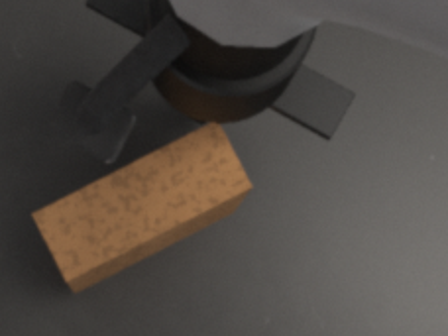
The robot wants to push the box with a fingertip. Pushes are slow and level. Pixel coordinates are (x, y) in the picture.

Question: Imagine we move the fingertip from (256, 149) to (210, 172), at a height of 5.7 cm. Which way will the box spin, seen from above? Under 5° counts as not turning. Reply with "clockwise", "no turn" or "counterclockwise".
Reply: no turn
